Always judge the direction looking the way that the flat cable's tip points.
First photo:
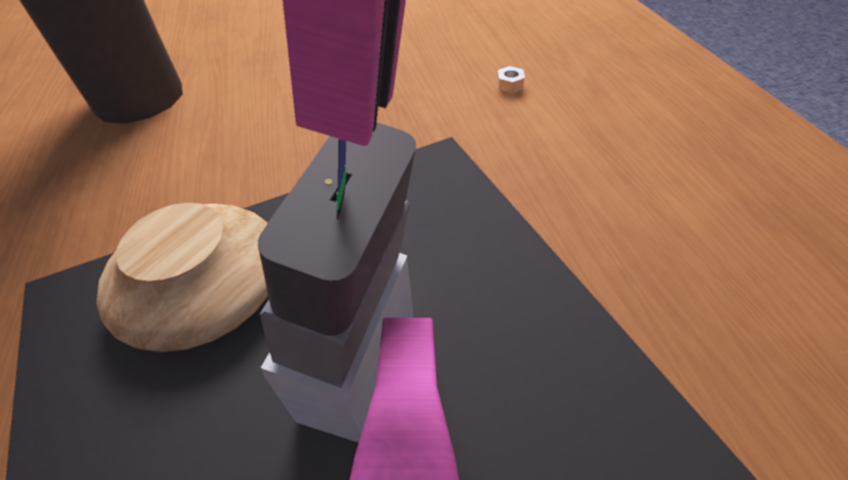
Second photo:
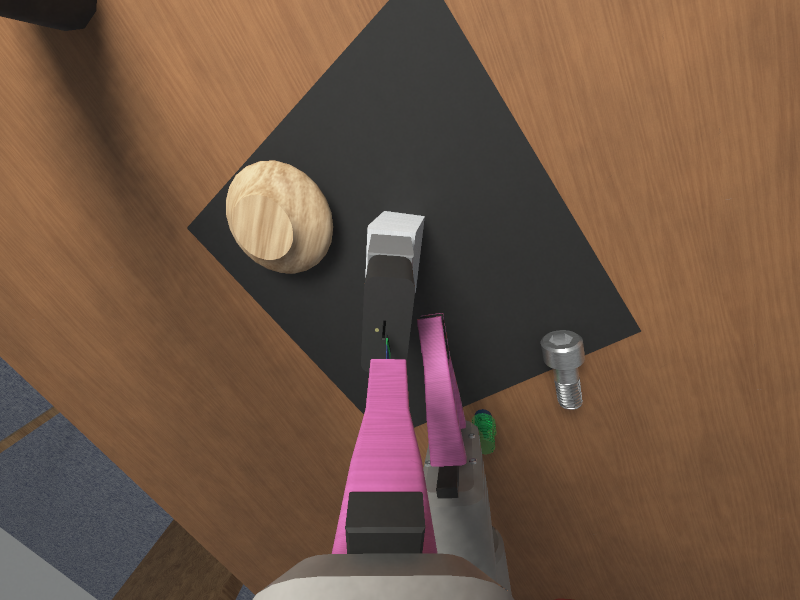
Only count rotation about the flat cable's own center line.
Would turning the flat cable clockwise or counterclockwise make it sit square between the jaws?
clockwise
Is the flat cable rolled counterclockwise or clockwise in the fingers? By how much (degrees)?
10° counterclockwise
